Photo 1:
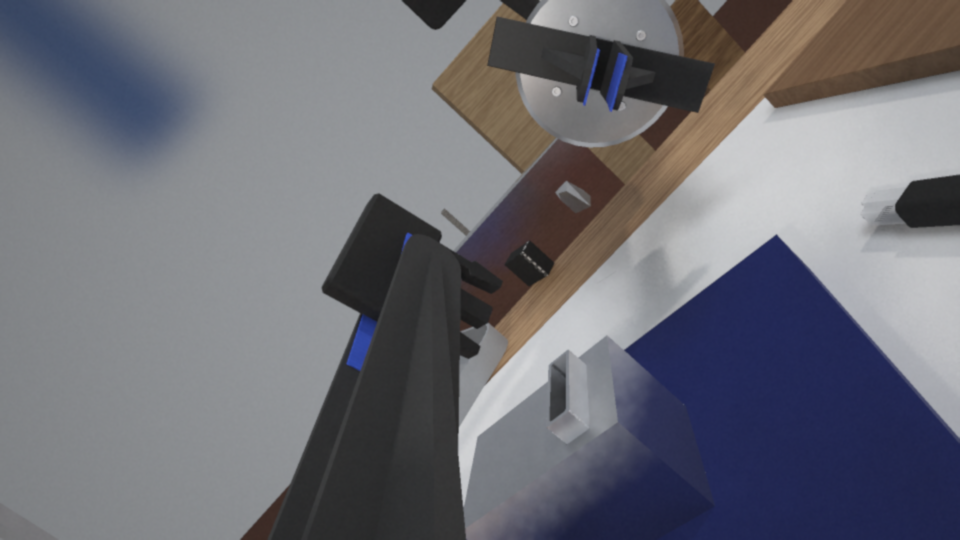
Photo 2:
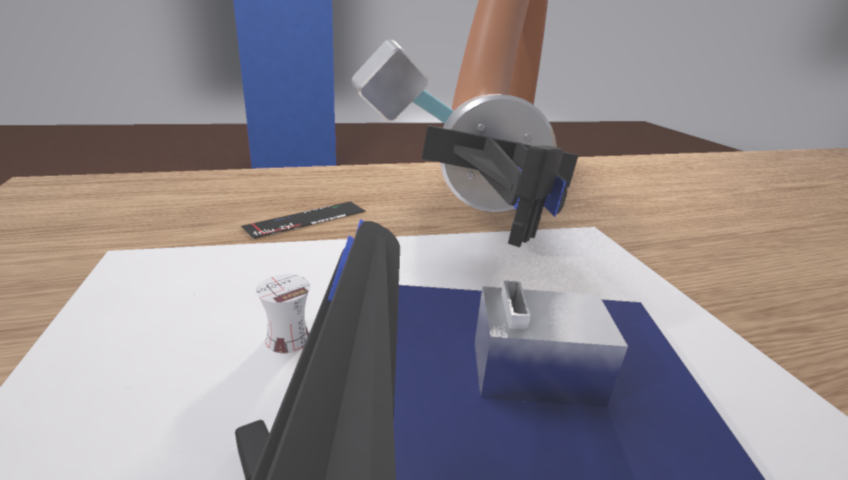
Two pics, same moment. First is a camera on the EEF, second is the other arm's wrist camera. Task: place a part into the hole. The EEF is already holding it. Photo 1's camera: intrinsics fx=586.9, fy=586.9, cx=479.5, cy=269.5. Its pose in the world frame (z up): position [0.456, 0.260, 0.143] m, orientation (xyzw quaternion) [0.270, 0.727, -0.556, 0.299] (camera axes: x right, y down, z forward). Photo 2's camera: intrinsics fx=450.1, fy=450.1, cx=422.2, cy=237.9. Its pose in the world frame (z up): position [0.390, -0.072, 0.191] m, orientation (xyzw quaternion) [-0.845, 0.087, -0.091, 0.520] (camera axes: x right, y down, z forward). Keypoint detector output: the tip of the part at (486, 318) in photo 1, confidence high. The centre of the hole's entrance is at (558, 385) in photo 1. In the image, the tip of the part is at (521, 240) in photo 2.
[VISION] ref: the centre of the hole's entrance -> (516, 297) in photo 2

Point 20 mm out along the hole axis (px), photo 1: (509, 344)
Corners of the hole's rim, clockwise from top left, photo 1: (551, 364), (565, 353), (566, 410), (549, 422)
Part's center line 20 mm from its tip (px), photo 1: (426, 284)
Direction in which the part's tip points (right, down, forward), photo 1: [0.82, 0.50, 0.28]
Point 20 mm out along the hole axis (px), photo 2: (522, 262)
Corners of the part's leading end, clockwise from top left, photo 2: (507, 243), (524, 234), (535, 237), (519, 247)
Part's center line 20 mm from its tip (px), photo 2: (532, 200)
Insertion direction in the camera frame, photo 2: [-0.06, 0.89, 0.44]
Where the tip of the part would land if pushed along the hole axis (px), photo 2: (512, 295)
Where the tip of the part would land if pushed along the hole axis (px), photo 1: (562, 384)
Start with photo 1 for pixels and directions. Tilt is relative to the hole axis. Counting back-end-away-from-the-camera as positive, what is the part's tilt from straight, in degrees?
-4.2 degrees
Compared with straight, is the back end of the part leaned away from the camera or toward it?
Toward the camera
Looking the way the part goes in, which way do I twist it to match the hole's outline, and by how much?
Counterclockwise, 29.4°
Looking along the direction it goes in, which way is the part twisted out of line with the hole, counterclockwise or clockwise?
It's twisted 29.4° clockwise out of line.
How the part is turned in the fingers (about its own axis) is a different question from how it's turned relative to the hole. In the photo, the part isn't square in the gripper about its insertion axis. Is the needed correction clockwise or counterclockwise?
Counterclockwise
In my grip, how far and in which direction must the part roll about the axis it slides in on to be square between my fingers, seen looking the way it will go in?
29.4° counterclockwise
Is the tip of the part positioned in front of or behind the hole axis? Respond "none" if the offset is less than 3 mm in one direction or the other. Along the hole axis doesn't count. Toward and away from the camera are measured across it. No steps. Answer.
none
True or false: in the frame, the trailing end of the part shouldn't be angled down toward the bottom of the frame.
True
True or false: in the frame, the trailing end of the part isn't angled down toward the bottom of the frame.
False
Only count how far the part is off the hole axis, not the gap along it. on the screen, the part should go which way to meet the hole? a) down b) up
a
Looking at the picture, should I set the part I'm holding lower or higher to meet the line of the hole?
lower
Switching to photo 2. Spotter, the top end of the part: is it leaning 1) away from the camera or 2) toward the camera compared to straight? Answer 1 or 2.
1
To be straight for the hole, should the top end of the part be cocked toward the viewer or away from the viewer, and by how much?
Toward the viewer, 9.7°
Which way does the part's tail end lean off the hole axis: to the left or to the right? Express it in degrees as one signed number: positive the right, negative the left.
+4.8
